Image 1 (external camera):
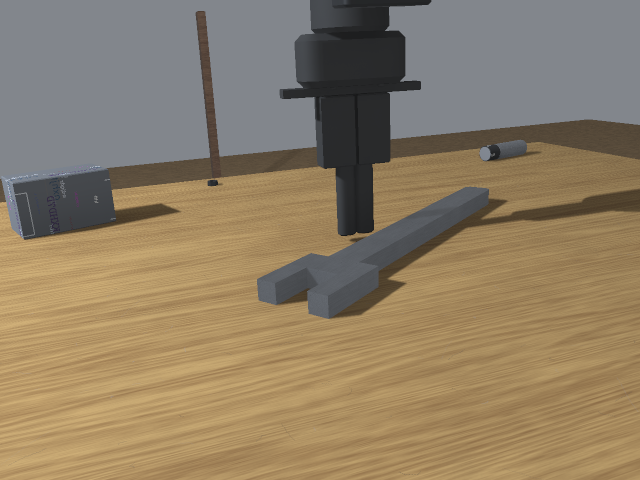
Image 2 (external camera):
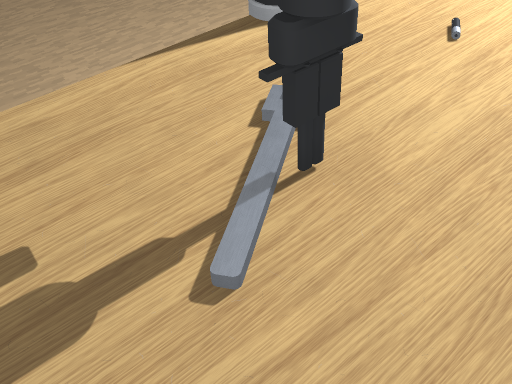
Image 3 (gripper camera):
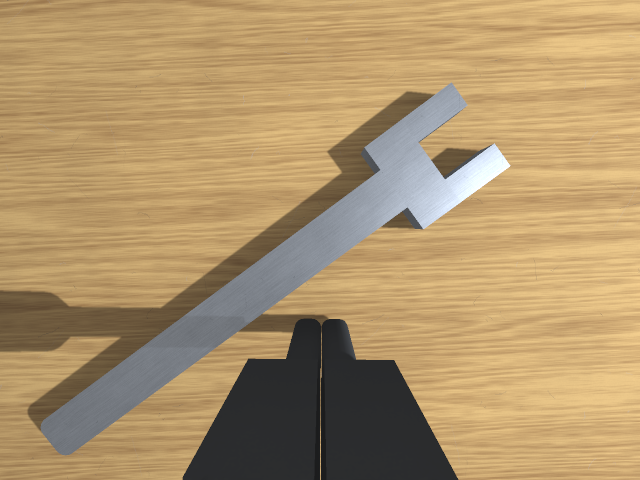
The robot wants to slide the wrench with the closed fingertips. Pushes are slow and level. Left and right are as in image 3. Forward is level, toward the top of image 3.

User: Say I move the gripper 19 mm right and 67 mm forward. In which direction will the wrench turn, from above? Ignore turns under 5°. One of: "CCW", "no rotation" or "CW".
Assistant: CCW

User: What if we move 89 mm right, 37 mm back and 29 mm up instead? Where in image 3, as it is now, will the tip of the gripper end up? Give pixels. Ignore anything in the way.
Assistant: (530, 439)

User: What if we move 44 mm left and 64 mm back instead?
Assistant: (238, 444)
